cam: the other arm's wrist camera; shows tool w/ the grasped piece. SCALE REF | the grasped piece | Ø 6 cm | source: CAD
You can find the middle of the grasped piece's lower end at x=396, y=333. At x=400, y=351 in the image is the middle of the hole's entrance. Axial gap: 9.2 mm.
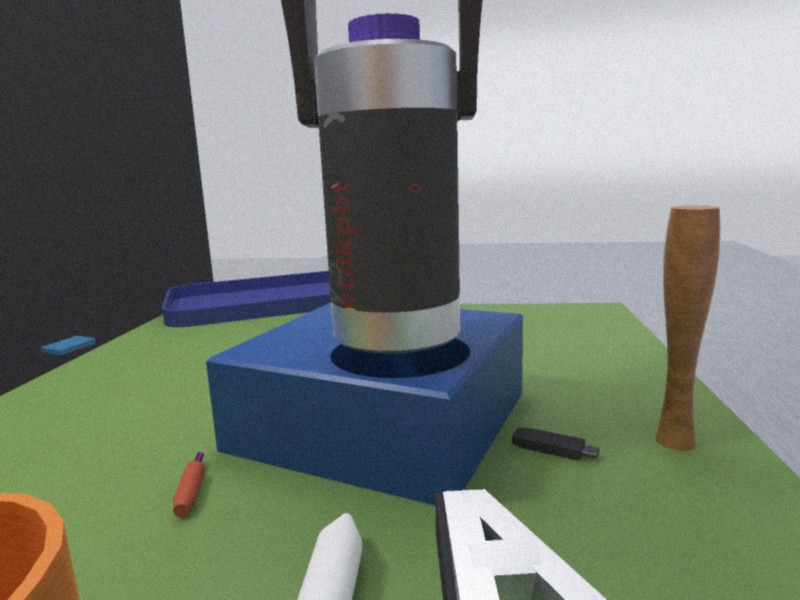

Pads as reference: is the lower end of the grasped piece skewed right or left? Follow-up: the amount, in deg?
0°
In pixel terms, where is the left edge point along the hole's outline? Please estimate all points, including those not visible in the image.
x=330, y=354
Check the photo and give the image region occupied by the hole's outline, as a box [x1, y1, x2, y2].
[330, 330, 470, 378]
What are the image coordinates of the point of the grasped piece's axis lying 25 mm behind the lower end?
x=394, y=282
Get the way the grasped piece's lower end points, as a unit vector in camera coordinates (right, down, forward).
[0.04, 0.97, 0.23]
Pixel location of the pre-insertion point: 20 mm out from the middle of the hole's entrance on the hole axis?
x=398, y=311
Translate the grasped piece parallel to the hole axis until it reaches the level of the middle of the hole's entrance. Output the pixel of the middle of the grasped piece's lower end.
x=397, y=352
